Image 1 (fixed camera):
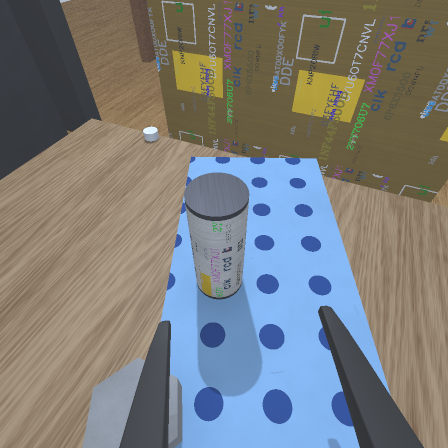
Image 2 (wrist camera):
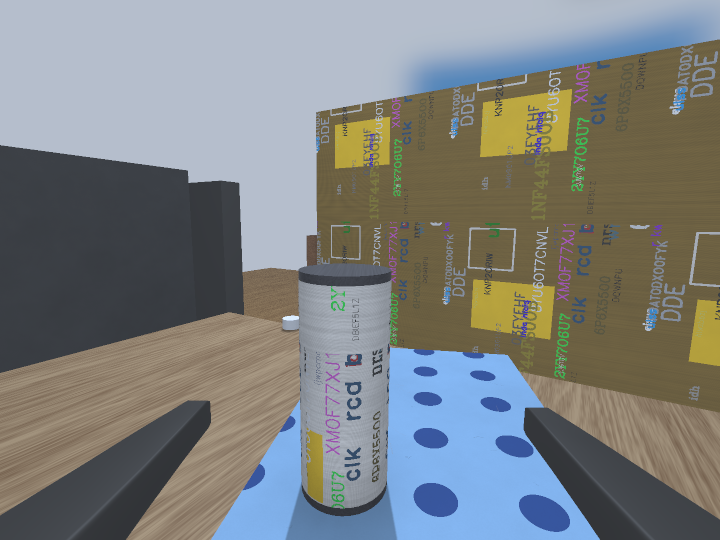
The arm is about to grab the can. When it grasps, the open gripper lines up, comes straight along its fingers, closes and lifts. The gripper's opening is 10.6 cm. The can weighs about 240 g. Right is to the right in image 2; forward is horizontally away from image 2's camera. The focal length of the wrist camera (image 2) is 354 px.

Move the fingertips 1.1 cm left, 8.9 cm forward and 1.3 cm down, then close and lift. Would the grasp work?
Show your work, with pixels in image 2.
Open fingertips: (255, 350) and (434, 354)
Their height above the table: 8.4 cm
Way in: clear.
The fingers overlap it by 2.7 cm from their tips.
Width at the pads: 5.2 cm
Once gripped, the pads press on it head-on.
Weight: about 240 g
Center of mass: (344, 379)
The pads can hold that.
Answer: Yes.

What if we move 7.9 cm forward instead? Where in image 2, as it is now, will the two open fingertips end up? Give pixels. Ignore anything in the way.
(269, 336) and (458, 339)

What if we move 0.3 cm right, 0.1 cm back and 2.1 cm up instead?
(215, 354) and (539, 360)

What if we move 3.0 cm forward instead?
(240, 373) and (491, 378)

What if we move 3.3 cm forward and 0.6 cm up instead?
(241, 358) and (489, 362)
